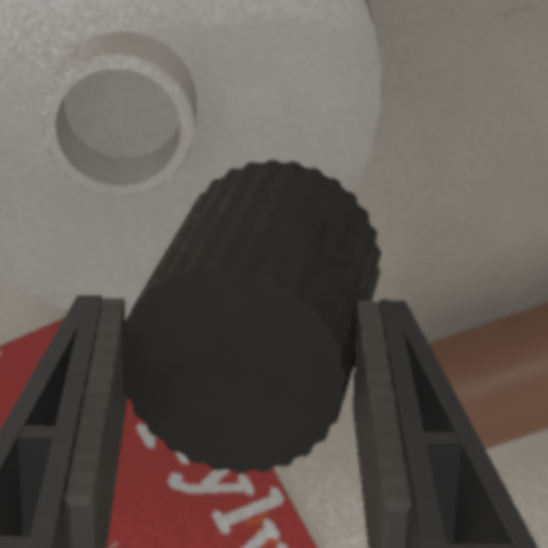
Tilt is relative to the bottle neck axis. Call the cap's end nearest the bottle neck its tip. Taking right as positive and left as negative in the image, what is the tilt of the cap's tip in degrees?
11.6°
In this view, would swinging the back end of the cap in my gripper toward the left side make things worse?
Yes
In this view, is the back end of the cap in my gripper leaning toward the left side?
Yes
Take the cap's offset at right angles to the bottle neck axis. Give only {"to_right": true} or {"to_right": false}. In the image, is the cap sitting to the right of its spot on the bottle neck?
{"to_right": true}
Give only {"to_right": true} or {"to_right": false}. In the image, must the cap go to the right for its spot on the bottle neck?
{"to_right": false}
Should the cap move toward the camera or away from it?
toward
